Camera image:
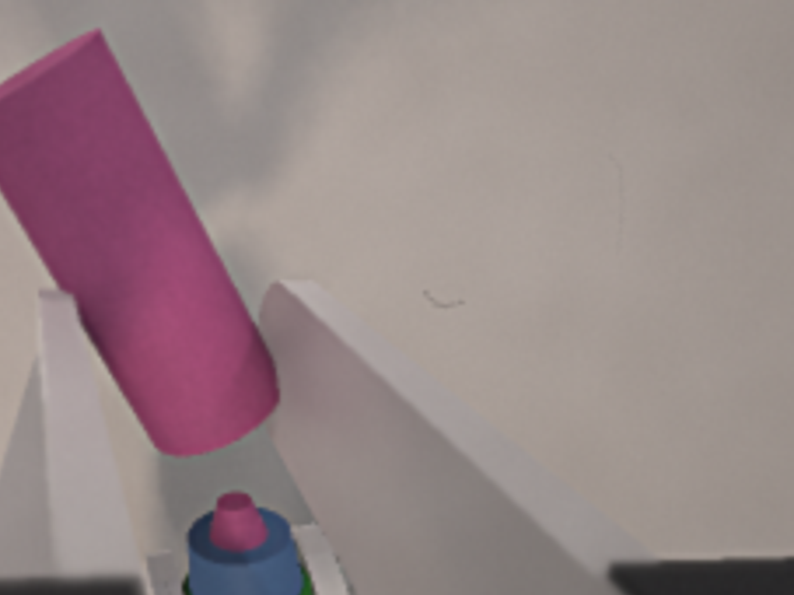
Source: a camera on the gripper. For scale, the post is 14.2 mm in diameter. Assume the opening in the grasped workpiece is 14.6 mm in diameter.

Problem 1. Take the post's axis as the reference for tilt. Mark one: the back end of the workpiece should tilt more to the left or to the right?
right
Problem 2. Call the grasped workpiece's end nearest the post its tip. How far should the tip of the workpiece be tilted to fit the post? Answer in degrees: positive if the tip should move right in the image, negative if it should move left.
-19°
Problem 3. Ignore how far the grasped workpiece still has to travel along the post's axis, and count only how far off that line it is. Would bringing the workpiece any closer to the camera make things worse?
No
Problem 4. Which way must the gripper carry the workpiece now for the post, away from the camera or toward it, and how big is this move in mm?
Toward the camera, 5.4 mm.
